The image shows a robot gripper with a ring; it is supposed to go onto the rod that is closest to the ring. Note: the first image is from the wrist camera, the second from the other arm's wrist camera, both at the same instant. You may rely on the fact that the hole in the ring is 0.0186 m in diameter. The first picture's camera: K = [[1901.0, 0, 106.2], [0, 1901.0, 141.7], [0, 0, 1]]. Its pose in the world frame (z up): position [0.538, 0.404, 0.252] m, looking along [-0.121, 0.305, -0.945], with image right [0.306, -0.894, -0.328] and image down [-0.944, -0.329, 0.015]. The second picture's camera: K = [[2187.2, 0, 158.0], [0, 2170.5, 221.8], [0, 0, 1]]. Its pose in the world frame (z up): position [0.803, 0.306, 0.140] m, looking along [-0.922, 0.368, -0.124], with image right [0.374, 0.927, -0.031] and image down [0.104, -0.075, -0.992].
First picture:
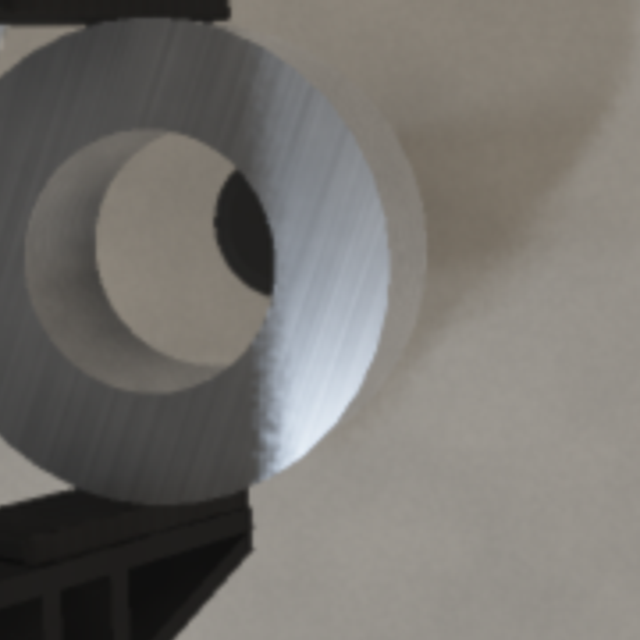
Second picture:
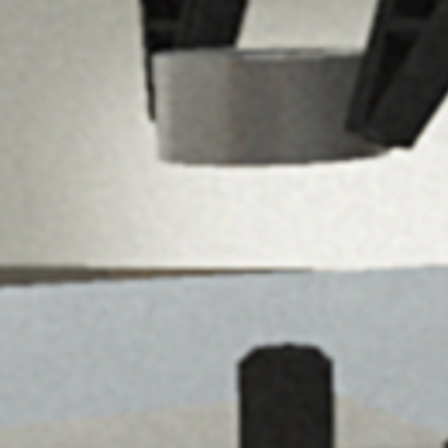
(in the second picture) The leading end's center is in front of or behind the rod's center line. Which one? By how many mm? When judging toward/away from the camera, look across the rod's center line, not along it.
0.7 mm in front

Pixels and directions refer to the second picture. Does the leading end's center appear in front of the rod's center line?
Yes

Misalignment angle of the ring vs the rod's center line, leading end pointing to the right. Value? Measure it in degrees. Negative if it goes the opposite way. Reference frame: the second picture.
0.2

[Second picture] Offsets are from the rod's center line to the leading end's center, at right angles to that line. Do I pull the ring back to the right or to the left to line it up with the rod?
right

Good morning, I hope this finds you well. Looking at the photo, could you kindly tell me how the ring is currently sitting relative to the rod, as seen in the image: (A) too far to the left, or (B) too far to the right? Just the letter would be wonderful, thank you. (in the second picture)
A

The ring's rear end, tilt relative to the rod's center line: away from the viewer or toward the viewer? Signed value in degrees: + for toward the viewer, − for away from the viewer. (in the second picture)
-0.1

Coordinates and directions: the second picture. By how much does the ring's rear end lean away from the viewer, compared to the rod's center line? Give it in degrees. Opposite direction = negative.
0.1
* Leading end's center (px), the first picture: (207, 246)
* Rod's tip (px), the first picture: (283, 224)
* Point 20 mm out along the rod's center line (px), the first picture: (225, 237)
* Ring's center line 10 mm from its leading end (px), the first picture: (169, 255)
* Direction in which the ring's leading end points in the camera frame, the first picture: [0.33, -0.02, 0.94]
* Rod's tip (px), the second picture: (284, 349)
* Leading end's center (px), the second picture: (274, 156)
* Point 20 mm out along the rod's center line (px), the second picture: (281, 215)
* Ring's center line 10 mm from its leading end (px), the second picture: (272, 88)
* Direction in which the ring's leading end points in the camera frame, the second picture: [0.03, 0.99, 0.12]
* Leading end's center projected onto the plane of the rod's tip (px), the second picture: (279, 350)
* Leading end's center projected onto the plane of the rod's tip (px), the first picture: (294, 225)
